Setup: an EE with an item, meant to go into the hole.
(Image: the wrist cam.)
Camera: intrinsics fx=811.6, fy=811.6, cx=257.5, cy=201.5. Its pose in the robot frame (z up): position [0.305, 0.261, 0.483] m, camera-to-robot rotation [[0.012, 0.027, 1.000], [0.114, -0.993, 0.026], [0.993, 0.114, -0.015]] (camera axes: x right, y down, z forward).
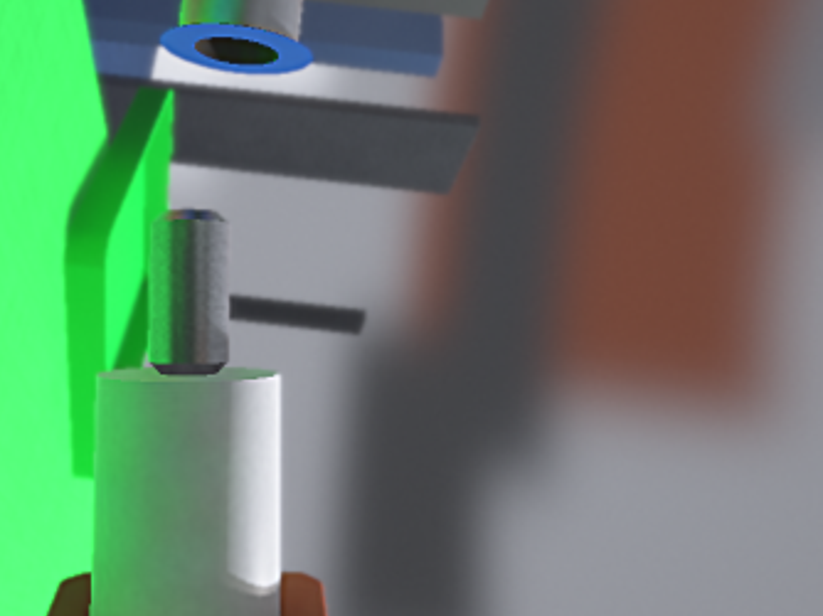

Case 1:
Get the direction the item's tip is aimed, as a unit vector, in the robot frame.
[0.10, 0.99, -0.11]
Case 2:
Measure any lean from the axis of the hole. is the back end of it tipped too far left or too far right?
right
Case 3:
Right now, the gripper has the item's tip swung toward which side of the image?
Left
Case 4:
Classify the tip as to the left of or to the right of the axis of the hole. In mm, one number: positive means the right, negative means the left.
-2
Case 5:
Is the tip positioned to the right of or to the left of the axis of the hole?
Left
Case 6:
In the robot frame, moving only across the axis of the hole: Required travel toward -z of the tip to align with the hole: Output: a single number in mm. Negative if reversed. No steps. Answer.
-2
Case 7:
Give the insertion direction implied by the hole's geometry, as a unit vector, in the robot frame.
[0.10, 0.99, 0.00]
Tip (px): [190, 211]
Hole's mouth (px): [236, 51]
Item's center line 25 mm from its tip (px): [186, 590]
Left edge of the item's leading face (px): [162, 211]
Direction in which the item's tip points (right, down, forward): [0.00, -0.99, 0.12]
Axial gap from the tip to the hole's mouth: 12 mm
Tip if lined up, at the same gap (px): [216, 213]
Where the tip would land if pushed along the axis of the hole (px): [210, 51]
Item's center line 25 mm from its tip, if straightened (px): [142, 589]
